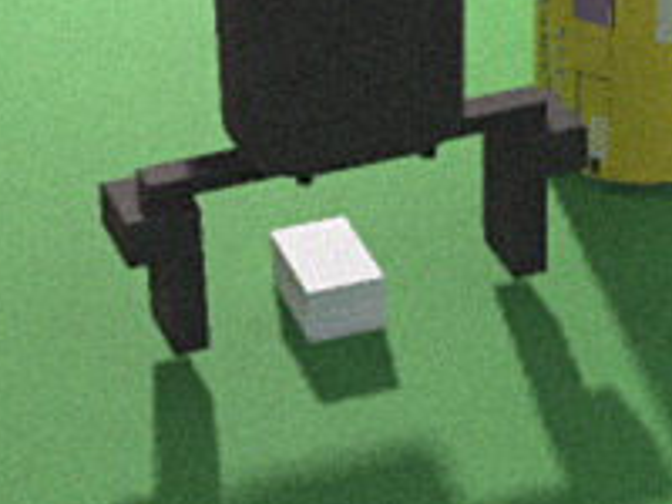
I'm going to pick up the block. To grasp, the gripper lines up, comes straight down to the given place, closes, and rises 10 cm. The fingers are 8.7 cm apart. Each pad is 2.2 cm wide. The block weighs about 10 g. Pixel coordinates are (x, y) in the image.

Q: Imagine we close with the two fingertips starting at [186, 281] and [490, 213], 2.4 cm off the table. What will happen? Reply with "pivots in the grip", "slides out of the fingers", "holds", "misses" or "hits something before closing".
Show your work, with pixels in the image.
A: Way in: clear.
Between the pads: nothing. They close 0.8 cm short of it.
Answer: misses
